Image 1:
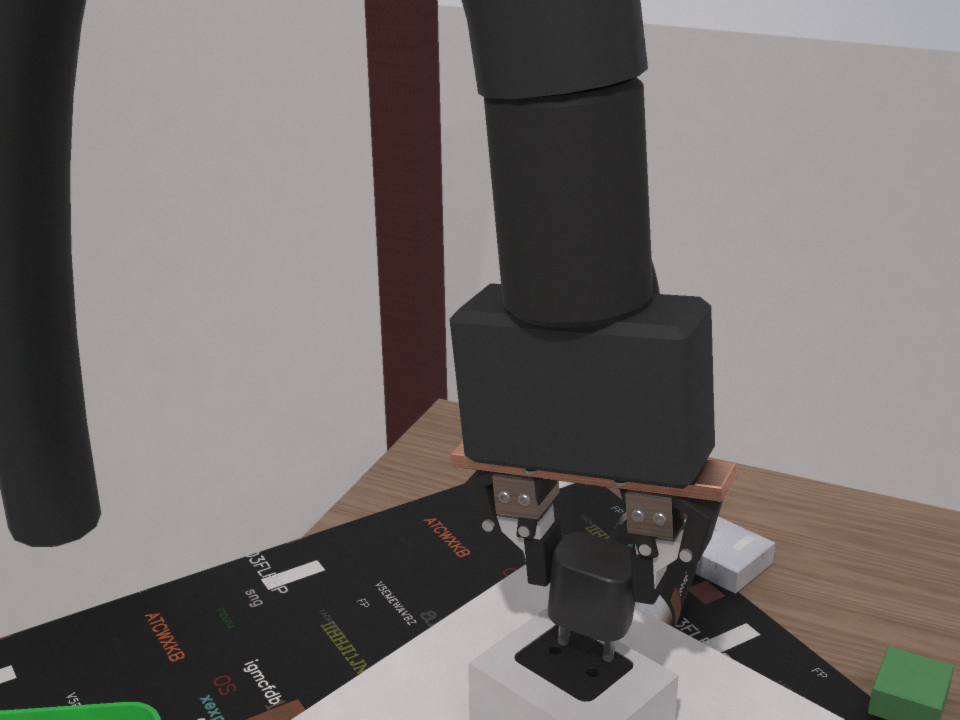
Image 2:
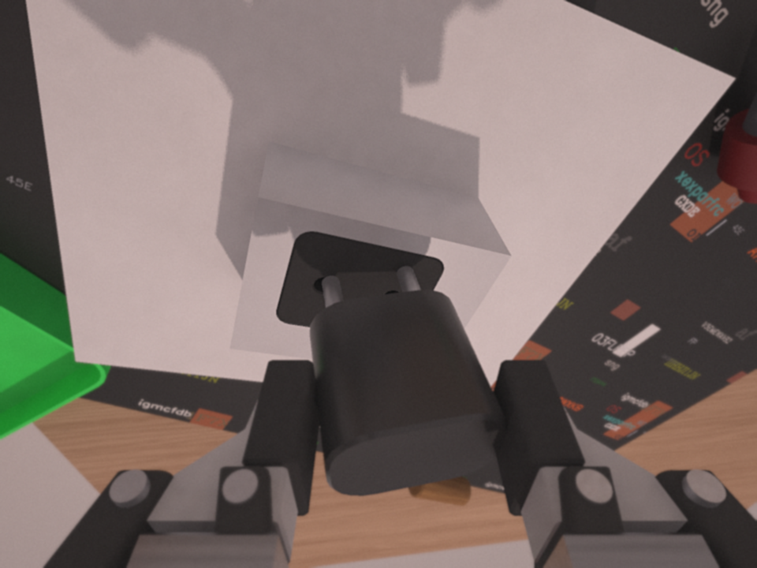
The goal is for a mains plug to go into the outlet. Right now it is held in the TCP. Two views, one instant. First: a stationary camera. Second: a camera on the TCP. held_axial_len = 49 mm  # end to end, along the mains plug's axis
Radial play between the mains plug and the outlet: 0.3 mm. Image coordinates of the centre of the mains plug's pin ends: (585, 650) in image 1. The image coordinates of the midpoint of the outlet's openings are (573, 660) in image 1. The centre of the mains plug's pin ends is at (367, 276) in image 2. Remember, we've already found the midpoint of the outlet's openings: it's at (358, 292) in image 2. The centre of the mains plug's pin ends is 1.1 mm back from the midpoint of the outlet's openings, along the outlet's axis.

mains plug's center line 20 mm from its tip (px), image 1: (590, 612)
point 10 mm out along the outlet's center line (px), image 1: (574, 640)
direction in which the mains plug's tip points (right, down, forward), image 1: [-0.05, 0.85, 0.52]
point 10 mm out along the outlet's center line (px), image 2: (361, 319)
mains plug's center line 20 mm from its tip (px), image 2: (384, 335)
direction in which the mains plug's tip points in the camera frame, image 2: [-0.20, -0.67, 0.72]
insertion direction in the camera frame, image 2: [-0.11, -0.65, 0.75]
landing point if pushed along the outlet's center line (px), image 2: (367, 273)
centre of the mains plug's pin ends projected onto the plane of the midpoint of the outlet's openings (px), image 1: (585, 652)
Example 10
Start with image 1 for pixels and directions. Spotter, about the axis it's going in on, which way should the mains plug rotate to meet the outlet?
Clockwise
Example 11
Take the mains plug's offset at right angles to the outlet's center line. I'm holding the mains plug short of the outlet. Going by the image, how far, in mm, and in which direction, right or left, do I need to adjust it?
4.3 mm, left
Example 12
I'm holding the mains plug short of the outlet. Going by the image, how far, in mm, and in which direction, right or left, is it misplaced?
4.3 mm, right
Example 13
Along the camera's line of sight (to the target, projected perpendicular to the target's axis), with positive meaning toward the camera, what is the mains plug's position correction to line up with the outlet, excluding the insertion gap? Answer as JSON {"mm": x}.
{"mm": 5.1}
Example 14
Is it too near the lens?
No
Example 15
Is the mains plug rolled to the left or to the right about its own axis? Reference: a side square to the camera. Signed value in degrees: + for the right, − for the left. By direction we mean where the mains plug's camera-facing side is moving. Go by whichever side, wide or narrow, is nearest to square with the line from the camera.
-15.5
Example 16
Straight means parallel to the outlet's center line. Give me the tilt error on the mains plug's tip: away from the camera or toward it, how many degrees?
Away from the camera, 3.7°
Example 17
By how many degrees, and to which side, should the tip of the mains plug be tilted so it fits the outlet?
4.0° to the right
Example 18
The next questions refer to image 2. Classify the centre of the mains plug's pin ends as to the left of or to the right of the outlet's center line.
right
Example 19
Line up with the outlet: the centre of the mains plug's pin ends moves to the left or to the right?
left
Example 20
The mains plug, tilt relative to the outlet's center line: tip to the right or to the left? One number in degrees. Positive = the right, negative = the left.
-4.8
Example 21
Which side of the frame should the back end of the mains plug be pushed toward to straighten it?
Left
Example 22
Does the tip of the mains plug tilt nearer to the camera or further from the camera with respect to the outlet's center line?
nearer
